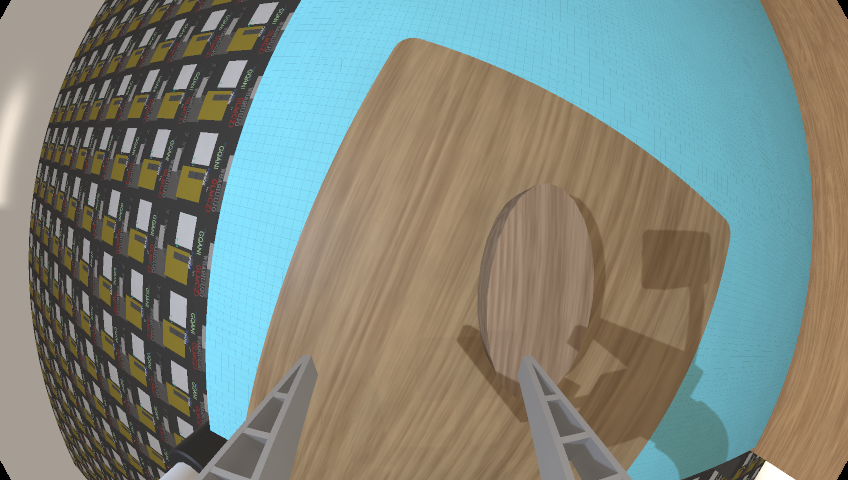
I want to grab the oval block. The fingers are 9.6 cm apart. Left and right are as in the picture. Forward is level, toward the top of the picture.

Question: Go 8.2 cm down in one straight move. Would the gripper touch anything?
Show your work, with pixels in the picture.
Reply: Path of the gripper's tip: [416, 370] to [420, 322]
Height above the table: 10.3 cm to 2.1 cm
After 6.1 cm, a finger hits the oval block at [495, 336].
Answer: Yes
